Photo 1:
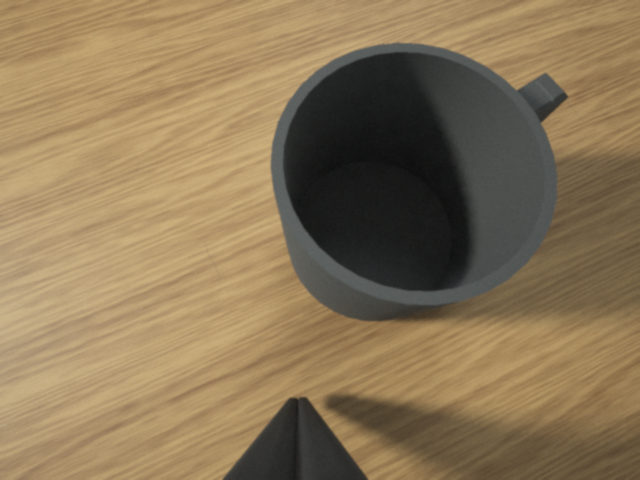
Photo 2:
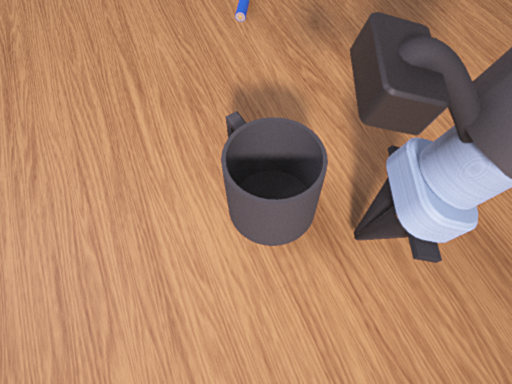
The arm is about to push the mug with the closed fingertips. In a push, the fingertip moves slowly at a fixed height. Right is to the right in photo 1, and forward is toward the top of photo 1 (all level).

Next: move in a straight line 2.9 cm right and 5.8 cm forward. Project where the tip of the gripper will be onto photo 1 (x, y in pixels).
(364, 261)

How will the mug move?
It slides along with almost no turn.

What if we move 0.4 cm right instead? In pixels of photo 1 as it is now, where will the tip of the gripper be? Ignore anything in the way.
(308, 402)
